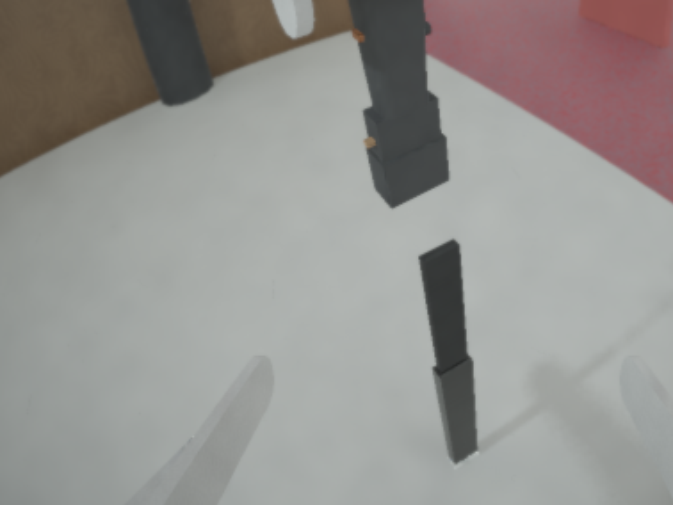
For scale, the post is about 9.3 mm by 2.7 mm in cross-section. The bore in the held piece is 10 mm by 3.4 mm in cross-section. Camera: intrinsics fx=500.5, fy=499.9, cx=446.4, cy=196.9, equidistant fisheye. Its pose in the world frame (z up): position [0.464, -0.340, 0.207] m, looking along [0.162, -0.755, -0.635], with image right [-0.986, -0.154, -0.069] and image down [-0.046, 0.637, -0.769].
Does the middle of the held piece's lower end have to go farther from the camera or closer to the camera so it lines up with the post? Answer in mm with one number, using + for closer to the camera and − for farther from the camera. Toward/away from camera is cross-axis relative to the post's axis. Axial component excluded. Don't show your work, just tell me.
9
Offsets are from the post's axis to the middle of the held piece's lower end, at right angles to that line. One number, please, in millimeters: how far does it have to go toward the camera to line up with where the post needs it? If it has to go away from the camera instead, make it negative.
+9 mm
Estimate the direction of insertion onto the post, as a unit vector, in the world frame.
[0.00, 0.00, -1.00]
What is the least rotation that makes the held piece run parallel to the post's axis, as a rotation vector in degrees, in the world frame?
[5, 1, 0]
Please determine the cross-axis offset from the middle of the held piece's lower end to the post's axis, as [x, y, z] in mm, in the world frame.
[-6.3, 7.5, 0.0]
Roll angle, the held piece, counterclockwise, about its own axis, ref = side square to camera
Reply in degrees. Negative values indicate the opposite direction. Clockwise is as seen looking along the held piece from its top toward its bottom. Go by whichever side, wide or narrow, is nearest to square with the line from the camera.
25
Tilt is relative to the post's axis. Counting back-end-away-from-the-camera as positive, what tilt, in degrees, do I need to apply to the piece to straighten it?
5 degrees
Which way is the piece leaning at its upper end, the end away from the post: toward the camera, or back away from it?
Toward the camera
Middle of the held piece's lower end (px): [412, 184]
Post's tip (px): [439, 248]
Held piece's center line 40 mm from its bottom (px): [388, 15]
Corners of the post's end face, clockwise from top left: [422, 254], [452, 239], [455, 242], [425, 257]
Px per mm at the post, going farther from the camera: 3.2
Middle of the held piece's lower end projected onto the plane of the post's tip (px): [417, 223]
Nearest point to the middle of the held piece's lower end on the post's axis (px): [434, 208]
